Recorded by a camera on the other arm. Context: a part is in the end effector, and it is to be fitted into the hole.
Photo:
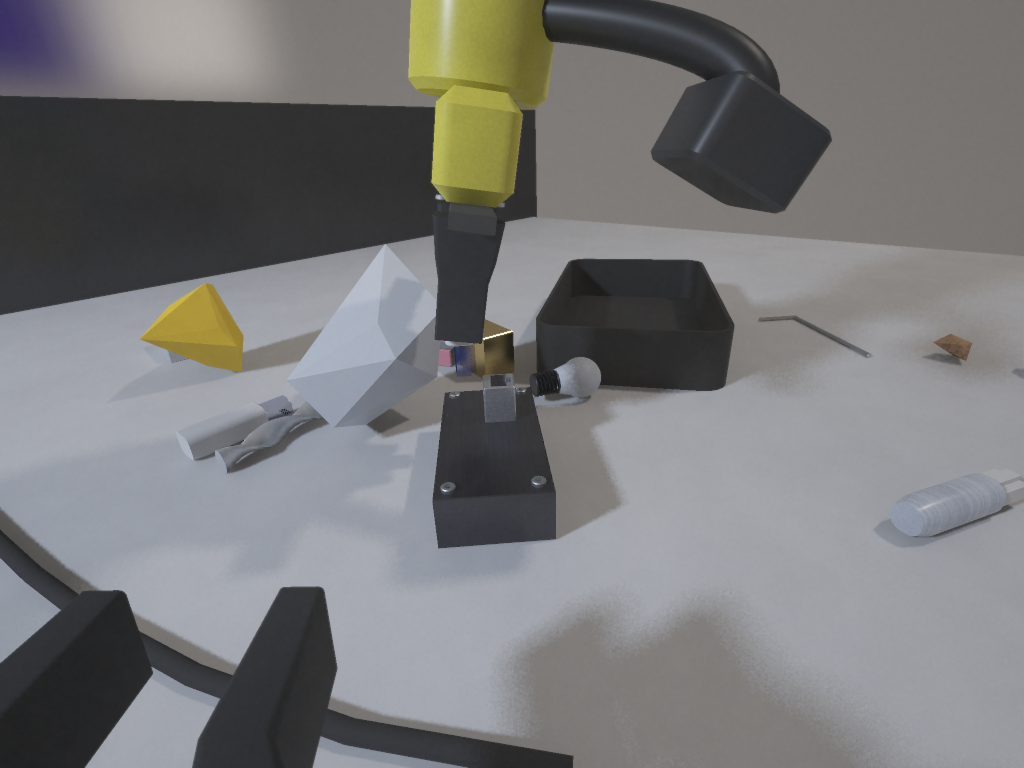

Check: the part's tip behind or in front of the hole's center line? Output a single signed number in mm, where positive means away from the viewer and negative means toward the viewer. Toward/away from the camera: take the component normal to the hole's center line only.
2.1

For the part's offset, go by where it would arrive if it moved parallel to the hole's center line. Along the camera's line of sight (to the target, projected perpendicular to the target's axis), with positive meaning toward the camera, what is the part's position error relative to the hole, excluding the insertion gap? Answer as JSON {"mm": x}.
{"mm": -2.1}
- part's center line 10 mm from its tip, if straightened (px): x=462, y=350
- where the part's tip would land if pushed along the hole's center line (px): x=464, y=380
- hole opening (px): x=498, y=380

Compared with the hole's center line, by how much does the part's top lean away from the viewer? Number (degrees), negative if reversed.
0
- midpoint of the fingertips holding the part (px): x=458, y=329
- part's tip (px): x=464, y=371
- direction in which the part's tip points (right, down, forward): [0.04, 0.90, 0.42]
